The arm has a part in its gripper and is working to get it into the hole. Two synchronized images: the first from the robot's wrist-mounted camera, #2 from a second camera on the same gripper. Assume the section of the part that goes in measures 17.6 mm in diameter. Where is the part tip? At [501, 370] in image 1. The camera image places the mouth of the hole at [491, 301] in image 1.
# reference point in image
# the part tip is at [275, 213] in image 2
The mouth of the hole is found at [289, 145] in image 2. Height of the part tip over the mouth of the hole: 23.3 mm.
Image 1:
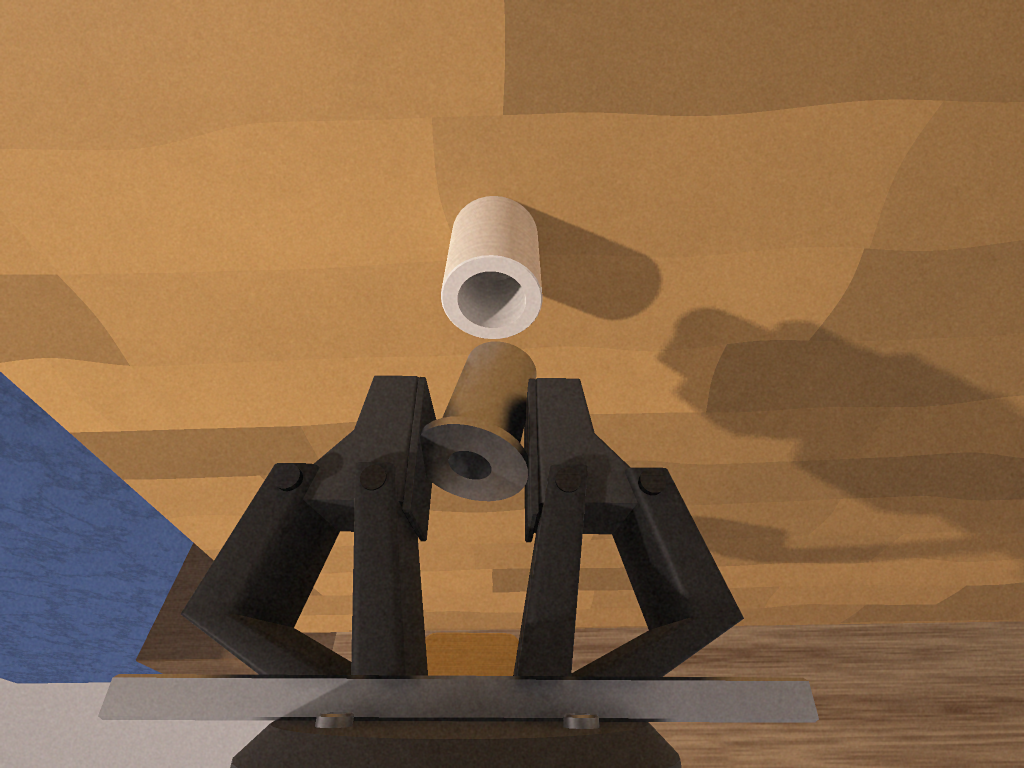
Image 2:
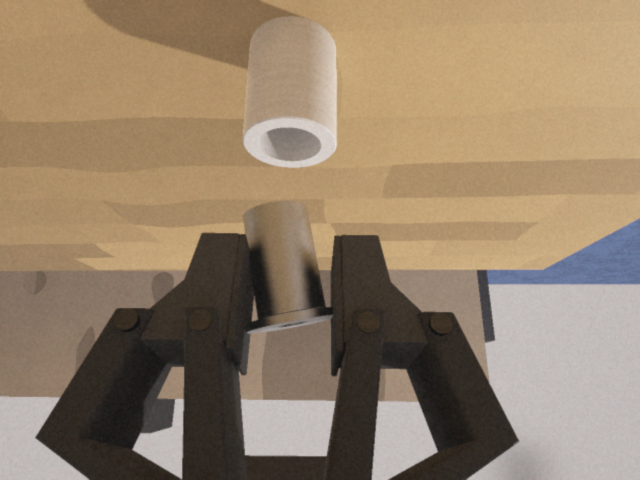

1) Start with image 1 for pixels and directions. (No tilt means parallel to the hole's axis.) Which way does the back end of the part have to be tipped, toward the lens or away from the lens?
Away from the lens
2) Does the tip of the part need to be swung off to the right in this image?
No.
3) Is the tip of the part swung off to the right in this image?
Yes.
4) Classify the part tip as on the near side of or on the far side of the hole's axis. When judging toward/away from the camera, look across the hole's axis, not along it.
Far side
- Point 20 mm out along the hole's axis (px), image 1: [489, 349]
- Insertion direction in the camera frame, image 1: [0.00, -0.71, 0.70]
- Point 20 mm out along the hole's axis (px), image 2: [287, 207]
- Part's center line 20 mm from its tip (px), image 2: [287, 285]
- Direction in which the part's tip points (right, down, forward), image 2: [-0.18, -0.95, 0.25]
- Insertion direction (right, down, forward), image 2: [0.01, -0.95, 0.32]
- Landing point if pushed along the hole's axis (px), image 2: [278, 138]
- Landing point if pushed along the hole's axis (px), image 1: [502, 312]
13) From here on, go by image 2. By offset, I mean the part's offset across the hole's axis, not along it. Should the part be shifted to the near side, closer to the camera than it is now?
No
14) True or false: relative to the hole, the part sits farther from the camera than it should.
False
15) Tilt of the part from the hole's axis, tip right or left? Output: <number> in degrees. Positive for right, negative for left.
-11
